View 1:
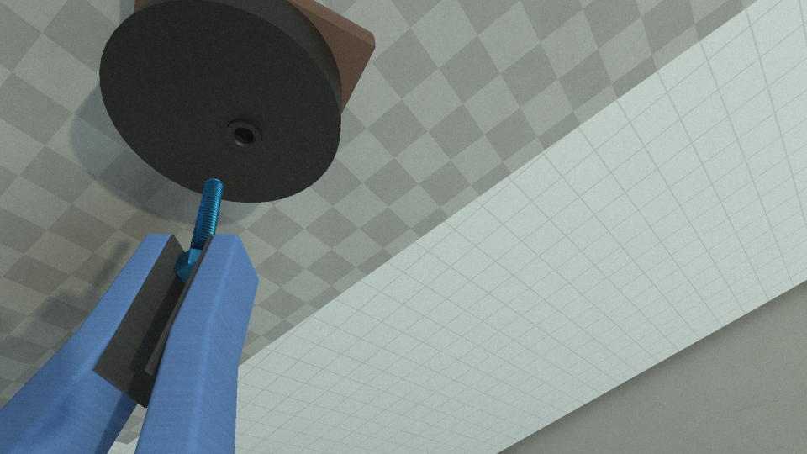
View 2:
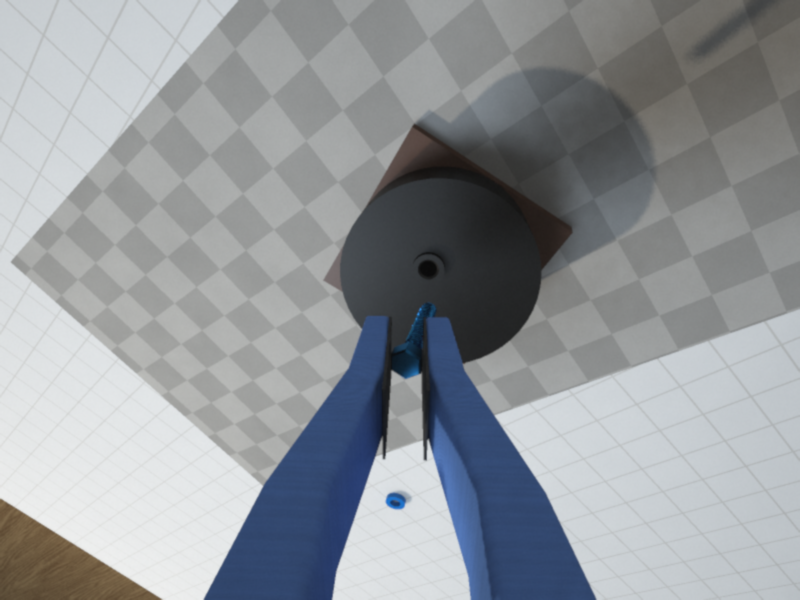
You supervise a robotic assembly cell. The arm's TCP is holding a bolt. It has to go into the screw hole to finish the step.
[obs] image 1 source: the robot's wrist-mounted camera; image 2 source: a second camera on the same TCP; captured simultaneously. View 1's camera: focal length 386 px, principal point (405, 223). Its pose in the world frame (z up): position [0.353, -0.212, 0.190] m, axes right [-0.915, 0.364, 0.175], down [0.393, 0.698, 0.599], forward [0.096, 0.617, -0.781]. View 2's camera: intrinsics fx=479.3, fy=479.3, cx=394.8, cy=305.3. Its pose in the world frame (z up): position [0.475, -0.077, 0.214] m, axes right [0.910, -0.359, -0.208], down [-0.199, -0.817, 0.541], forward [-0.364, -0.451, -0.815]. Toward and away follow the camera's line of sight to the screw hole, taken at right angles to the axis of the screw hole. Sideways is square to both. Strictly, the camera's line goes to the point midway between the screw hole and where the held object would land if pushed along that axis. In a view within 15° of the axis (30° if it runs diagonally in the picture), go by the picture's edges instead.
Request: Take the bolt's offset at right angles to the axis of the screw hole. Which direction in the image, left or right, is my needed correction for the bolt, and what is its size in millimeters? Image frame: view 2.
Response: Left, 3 mm

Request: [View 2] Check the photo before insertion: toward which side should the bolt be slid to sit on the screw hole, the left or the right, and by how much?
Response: The left, 3 mm

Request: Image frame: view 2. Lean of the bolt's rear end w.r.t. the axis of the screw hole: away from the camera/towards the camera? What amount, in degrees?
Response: 1° away

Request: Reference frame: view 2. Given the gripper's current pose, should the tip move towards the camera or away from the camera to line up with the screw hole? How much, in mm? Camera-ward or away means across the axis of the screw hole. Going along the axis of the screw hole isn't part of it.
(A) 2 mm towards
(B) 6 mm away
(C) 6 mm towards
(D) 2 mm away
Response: A

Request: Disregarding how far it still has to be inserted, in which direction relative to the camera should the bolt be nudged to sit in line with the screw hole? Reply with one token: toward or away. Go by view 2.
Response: toward

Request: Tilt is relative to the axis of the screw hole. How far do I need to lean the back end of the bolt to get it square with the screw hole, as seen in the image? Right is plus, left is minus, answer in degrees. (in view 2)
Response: 6°

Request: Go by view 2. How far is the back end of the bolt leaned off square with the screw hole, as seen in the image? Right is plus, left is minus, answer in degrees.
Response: -6°
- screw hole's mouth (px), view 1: (243, 137)
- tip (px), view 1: (214, 184)
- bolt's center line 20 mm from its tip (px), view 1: (206, 225)
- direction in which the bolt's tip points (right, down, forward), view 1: [-0.21, -0.70, 0.69]
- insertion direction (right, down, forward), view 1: [-0.10, -0.71, 0.70]
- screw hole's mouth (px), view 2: (428, 269)
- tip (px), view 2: (428, 309)
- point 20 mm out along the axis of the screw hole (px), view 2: (425, 287)
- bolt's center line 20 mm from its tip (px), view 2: (418, 334)
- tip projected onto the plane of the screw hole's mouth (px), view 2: (433, 275)
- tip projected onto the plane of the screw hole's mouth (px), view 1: (235, 131)

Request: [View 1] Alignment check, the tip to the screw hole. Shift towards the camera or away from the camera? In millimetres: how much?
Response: 1 mm away

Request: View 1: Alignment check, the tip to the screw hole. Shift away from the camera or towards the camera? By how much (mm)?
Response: 1 mm away
